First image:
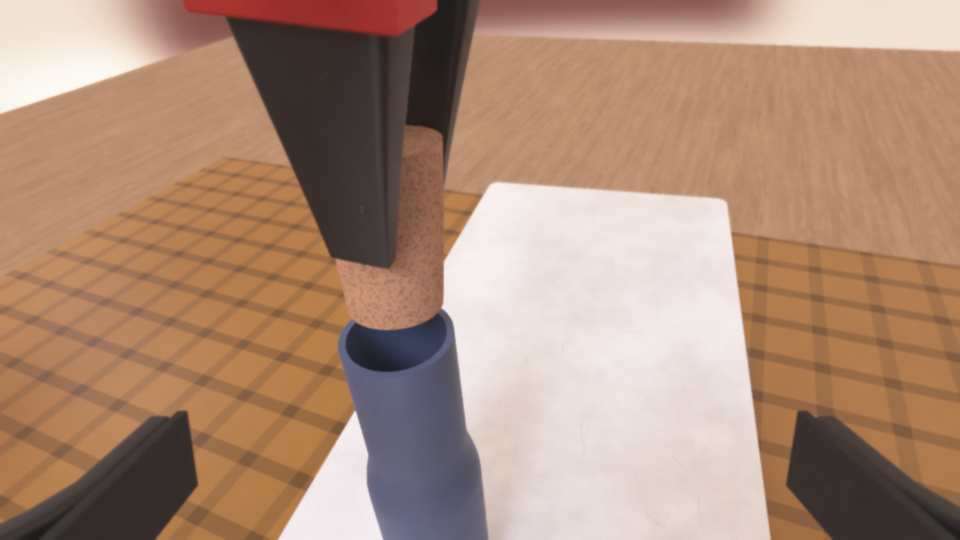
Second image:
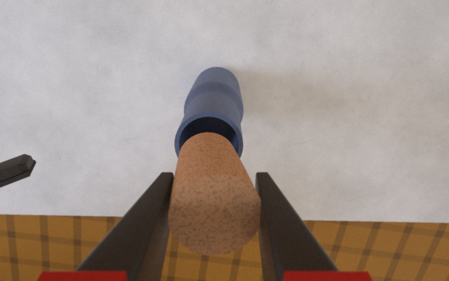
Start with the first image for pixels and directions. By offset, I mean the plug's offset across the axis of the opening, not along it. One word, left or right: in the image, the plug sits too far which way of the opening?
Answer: right
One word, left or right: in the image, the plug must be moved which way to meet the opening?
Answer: left
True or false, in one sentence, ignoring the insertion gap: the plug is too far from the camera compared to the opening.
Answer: False, it is not too far from the camera.
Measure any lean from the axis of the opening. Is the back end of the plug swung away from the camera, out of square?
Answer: Yes
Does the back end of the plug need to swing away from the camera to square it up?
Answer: No
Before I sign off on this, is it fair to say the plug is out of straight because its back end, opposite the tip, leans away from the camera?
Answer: Yes
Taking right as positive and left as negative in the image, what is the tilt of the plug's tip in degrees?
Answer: -4°
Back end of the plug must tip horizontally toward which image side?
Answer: Left
